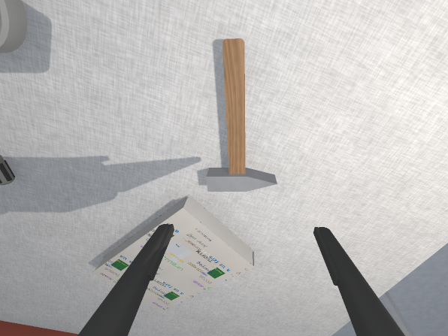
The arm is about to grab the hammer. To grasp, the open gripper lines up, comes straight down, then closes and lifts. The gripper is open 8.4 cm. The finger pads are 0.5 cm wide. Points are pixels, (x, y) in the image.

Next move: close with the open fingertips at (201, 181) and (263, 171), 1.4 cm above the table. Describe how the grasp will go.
It's held firmly, and lifts cleanly.
